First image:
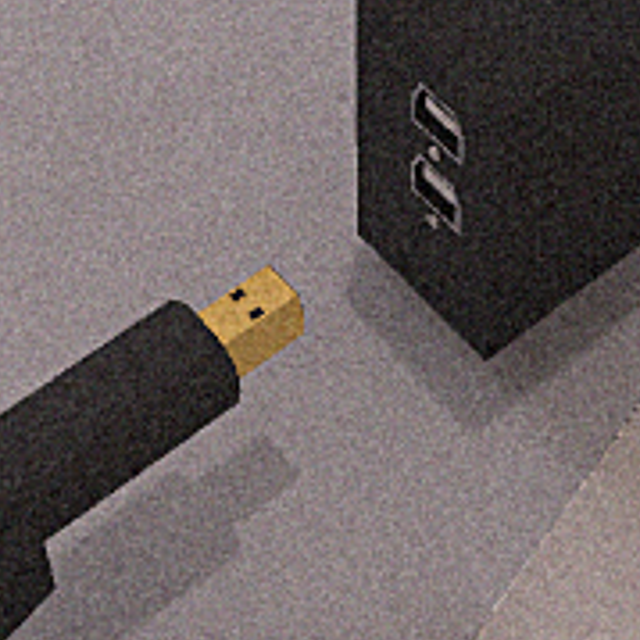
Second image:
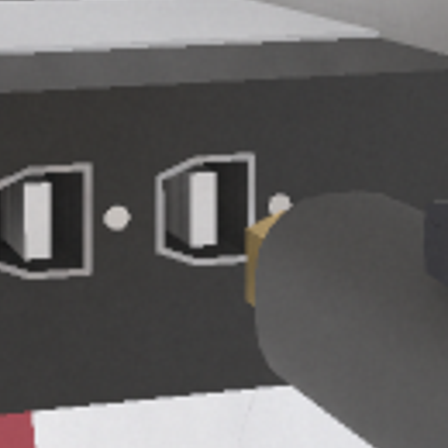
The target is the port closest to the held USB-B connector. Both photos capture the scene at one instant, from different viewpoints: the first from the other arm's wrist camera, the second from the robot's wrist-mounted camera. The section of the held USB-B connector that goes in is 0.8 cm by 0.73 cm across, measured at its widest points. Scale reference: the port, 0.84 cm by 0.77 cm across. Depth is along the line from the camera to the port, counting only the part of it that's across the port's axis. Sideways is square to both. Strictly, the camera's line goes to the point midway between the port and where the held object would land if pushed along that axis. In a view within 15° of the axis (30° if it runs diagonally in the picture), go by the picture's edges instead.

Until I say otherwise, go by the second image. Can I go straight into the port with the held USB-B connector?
Yes. It's lined up and straight, so guide it straight in.
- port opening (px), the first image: (435, 190)
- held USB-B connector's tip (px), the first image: (285, 295)
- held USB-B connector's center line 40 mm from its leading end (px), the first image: (10, 486)
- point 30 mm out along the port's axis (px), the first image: (249, 319)
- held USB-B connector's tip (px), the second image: (290, 260)
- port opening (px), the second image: (205, 210)
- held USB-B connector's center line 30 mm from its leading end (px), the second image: (430, 341)
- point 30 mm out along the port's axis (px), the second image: (312, 273)
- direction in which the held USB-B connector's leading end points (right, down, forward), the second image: [-0.37, 0.00, 0.93]
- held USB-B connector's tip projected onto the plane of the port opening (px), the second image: (206, 210)
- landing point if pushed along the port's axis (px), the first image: (435, 190)
